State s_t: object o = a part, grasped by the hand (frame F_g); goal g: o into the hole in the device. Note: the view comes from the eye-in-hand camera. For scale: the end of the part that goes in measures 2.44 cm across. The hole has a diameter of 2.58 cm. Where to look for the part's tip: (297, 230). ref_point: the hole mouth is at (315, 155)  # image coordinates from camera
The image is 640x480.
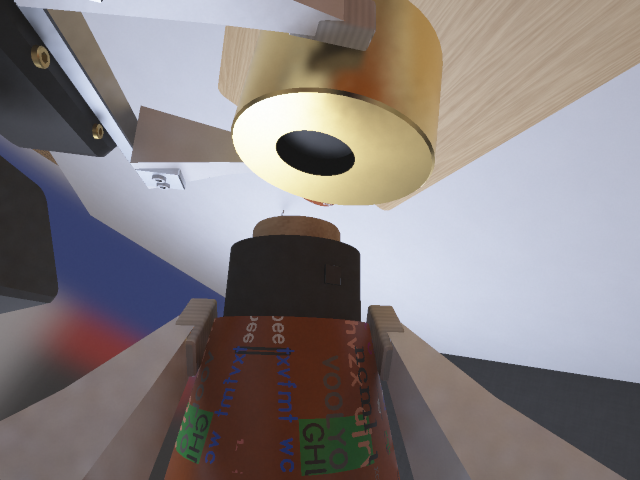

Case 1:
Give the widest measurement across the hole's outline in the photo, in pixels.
81 px
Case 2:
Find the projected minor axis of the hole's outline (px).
43 px
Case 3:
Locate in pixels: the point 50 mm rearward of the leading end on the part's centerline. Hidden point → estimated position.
(287, 429)
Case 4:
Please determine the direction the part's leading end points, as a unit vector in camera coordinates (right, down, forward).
[0.03, -0.95, 0.30]
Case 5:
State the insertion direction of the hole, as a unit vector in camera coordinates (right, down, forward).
[0.17, -0.94, 0.30]
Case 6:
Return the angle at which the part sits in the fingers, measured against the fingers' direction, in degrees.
55.4 degrees
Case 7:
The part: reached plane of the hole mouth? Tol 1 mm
no
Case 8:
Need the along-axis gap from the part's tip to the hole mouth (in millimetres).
27.5 mm
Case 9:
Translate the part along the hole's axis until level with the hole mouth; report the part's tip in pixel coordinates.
(314, 147)
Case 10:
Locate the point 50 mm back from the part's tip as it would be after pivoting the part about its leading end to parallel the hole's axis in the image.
(256, 426)
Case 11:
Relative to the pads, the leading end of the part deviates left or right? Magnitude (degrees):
0.0 degrees
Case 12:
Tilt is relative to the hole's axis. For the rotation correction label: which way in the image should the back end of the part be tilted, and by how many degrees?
Left, 8.3°
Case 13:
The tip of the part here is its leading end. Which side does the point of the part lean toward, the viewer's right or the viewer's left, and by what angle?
The viewer's left, 8.3°
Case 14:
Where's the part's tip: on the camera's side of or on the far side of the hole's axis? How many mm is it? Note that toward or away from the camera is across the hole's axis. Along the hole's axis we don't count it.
camera's side, 4.7 mm
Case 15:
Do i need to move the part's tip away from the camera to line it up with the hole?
yes
